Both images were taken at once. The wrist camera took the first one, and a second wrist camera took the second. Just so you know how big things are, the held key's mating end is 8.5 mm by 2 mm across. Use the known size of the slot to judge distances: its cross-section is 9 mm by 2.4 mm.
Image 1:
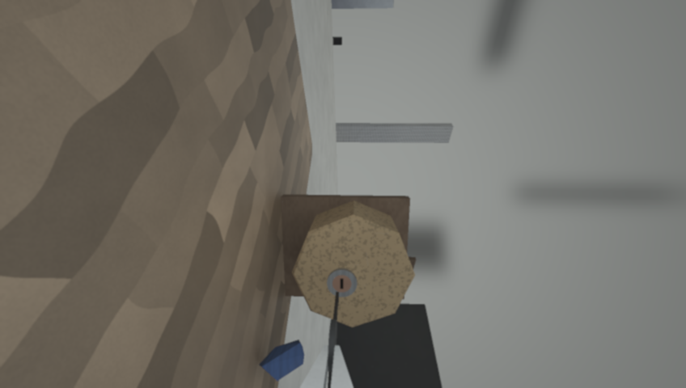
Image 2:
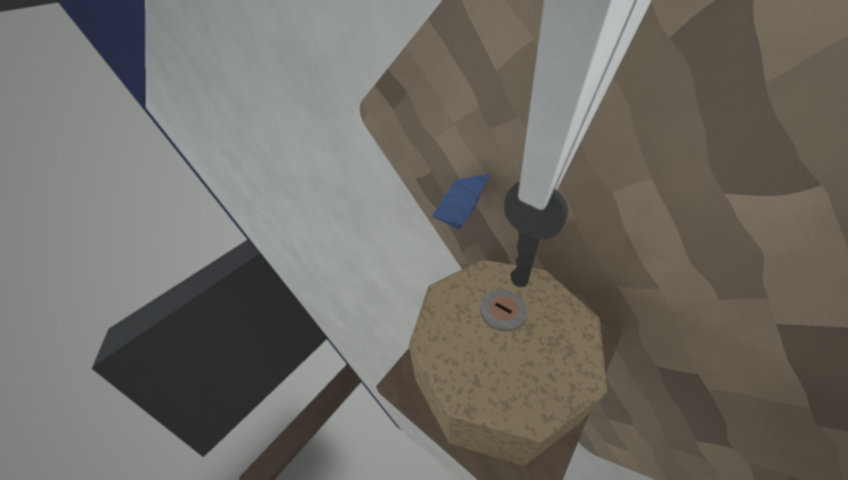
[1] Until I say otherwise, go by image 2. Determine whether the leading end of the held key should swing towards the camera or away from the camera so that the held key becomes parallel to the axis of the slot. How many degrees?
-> 0°

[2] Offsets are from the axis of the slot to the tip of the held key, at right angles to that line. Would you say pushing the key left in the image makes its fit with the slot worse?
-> No

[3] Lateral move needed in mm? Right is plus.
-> -4.0 mm
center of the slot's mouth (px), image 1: [341, 283]
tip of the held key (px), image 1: [337, 294]
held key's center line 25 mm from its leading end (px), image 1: [335, 319]
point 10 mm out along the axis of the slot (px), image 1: [341, 291]
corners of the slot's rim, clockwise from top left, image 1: [340, 278], [343, 278], [343, 289], [340, 289]
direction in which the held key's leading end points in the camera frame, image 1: [0.04, -0.21, 0.98]
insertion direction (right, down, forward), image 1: [0.04, -0.21, 0.98]
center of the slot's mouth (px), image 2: [503, 308]
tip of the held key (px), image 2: [517, 284]
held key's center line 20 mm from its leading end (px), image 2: [523, 255]
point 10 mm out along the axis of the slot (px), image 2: [505, 296]
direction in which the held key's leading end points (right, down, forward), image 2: [0.06, 0.71, 0.70]
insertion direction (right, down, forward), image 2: [0.07, 0.71, 0.71]
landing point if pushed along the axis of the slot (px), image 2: [511, 308]
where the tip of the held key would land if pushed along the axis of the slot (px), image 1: [339, 279]
